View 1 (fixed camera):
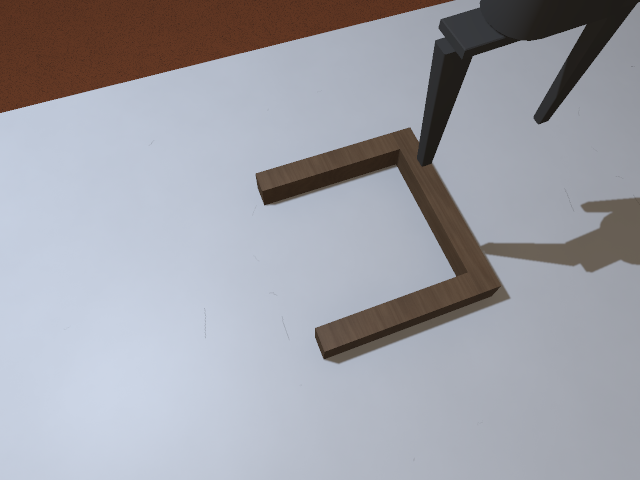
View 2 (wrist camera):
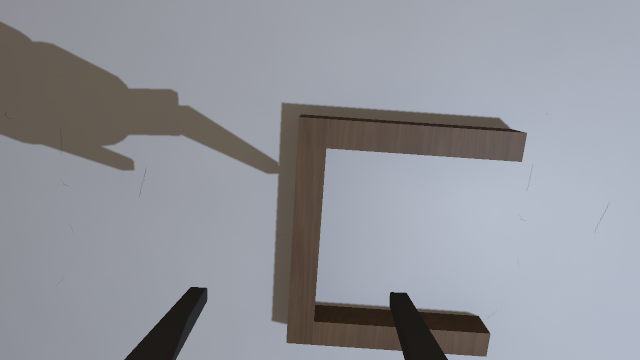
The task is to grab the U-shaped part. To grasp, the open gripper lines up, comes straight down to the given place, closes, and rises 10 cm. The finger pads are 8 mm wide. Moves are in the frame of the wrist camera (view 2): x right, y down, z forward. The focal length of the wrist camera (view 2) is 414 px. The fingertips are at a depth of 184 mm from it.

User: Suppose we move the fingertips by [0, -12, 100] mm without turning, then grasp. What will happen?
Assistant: It's held firmly, and lifts cleanly.

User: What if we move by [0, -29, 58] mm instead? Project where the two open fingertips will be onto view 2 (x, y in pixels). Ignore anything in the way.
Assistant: [234, 216] and [372, 219]

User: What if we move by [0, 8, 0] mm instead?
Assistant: [207, 312] and [389, 317]
